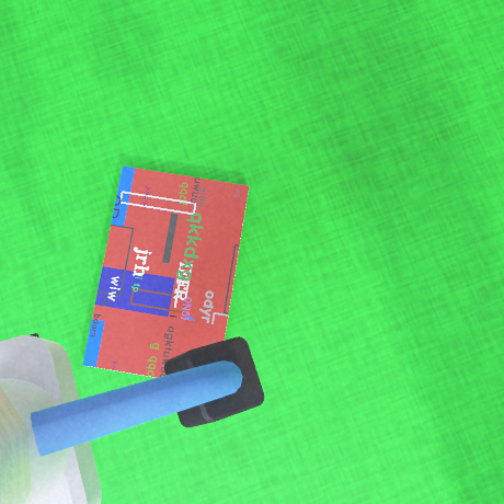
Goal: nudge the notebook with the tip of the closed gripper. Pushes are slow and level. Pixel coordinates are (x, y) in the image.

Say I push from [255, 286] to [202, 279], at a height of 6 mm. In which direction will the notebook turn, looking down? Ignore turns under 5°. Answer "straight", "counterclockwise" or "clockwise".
straight
